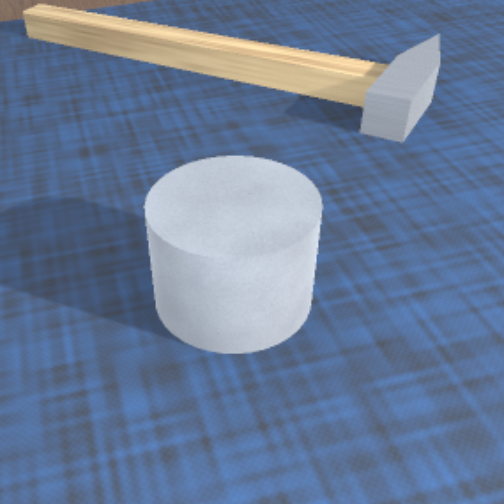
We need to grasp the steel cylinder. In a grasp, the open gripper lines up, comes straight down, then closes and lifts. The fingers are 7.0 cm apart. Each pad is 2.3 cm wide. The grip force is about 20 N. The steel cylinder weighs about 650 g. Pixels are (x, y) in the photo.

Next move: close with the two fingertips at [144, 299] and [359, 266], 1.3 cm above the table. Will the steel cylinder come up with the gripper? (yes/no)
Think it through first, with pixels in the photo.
Way in: clear.
The fingers overlap it by 2.6 cm from their tips.
Width at the pads: 5.2 cm
Once gripped, the pads press on it head-on.
Weight: about 650 g
Center of mass: [232, 251], 0.9 cm horizontally from the middle of where it's gripped
The pads can hold that.
Answer: yes
